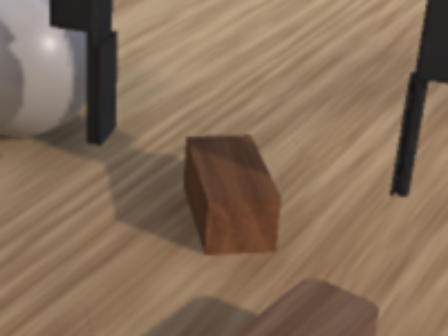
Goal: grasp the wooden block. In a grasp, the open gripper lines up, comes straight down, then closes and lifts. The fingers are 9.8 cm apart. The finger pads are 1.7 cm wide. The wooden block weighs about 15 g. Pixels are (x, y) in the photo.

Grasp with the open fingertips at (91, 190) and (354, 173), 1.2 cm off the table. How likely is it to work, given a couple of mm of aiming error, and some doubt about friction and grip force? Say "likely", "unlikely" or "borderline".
likely
